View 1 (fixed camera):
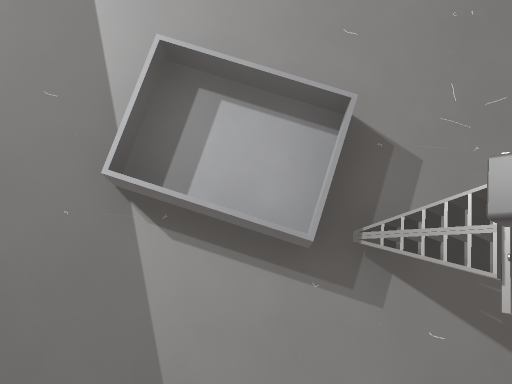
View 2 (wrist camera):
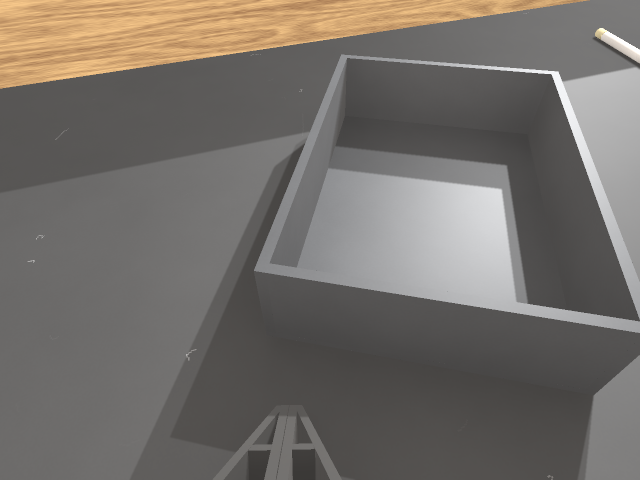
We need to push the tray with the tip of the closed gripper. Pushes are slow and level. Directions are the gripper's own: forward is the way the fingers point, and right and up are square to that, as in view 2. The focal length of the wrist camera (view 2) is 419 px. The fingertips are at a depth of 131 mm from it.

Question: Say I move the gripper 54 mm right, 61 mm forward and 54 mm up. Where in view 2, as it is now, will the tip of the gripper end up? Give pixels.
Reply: (416, 235)

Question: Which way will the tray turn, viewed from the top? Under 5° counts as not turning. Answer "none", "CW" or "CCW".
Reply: none

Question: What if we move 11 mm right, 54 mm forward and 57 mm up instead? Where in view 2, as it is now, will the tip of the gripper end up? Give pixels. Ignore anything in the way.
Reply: (320, 230)
